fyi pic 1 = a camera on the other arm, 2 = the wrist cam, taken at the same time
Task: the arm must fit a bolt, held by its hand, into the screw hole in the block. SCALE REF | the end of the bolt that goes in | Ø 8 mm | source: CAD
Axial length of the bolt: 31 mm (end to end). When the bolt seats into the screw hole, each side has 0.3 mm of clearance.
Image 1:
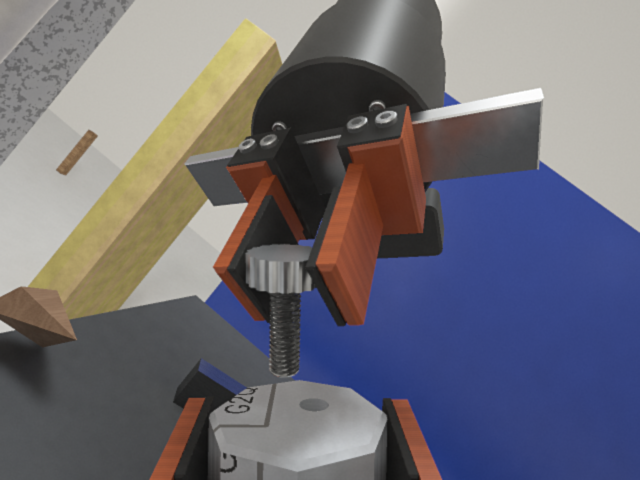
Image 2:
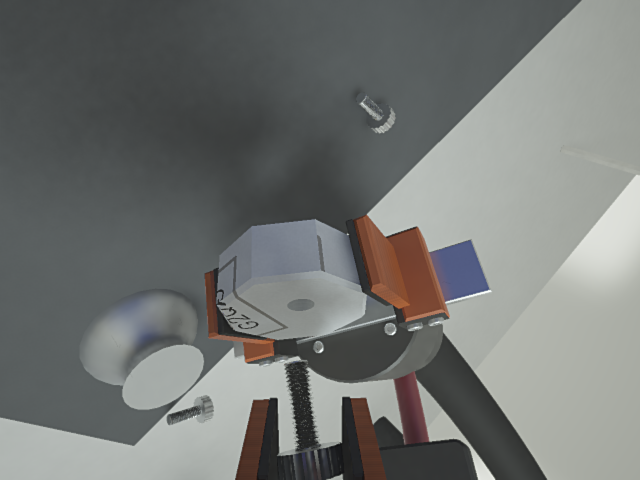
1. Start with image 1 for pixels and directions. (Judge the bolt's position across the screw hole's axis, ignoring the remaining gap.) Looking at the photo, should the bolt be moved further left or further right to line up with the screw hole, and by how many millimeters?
Further right, 8.2 mm
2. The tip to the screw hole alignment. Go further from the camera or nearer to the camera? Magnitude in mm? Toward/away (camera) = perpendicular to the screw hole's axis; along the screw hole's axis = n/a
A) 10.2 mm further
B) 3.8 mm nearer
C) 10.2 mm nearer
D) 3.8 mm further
A
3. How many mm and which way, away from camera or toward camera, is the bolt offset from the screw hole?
10.2 mm toward the camera.
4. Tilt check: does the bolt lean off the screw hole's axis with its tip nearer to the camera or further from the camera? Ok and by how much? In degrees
11° further
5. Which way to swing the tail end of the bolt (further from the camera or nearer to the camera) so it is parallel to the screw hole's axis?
further
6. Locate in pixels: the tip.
[284, 369]
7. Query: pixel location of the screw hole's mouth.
[313, 404]
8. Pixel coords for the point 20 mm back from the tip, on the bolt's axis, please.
[285, 296]
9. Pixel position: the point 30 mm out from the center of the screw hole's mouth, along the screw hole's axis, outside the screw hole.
[316, 300]
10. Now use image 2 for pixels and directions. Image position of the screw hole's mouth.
[300, 305]
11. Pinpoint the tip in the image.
[295, 362]
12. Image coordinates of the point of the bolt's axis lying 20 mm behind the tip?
[306, 432]
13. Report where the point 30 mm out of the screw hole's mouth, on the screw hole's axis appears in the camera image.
[308, 410]
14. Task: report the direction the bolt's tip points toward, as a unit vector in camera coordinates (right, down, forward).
[-0.17, -0.90, 0.41]
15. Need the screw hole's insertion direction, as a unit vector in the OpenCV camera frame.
[-0.08, -0.82, 0.57]
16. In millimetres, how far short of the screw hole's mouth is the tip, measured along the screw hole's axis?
13.3 mm
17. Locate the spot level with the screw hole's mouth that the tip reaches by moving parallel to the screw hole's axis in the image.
[293, 322]
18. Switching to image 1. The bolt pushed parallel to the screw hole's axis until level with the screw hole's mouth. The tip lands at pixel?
[283, 421]
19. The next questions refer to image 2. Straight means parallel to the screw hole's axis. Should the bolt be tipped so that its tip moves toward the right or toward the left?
Its tip should move toward the right.
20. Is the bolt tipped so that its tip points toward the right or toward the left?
Its tip points toward the left.
